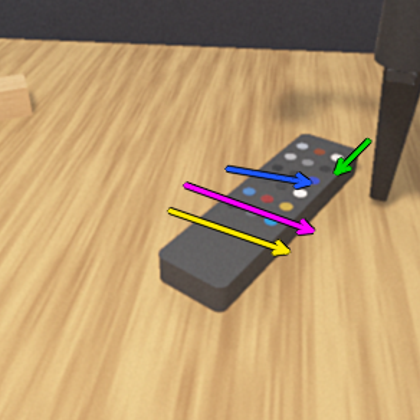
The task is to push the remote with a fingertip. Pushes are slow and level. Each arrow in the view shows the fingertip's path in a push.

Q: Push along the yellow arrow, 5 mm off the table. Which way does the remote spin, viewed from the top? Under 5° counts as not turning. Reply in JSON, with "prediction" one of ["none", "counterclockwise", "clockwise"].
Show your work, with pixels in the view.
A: The push goes from (170, 210) to (286, 251).
In the view, it goes mostly right.
The center of mass is at (269, 207). Projected to the push's height, it's at (269, 212).
The push's line passes below the center of mass.
Pushing right, below the center of mass, turns it counterclockwise.
Answer: {"prediction": "counterclockwise"}
